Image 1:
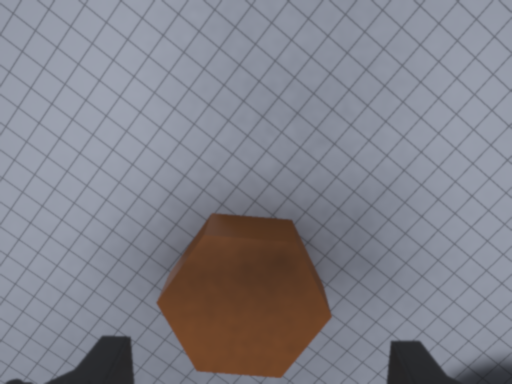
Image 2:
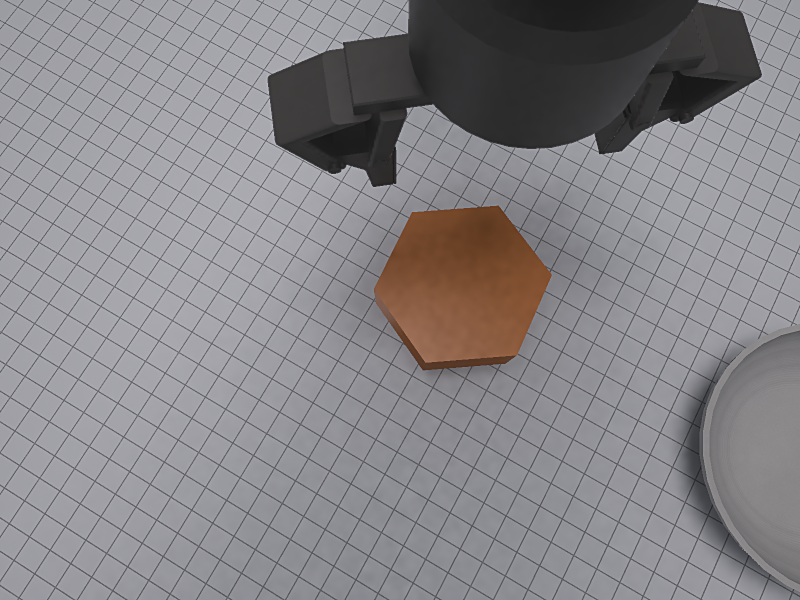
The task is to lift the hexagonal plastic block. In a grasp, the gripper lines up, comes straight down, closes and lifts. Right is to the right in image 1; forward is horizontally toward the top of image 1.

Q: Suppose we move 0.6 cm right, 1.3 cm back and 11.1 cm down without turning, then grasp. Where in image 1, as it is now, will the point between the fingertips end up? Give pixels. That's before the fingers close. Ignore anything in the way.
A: (272, 257)

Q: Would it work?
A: No.

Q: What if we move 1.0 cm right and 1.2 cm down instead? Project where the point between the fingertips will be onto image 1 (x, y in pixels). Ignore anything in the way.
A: (289, 344)
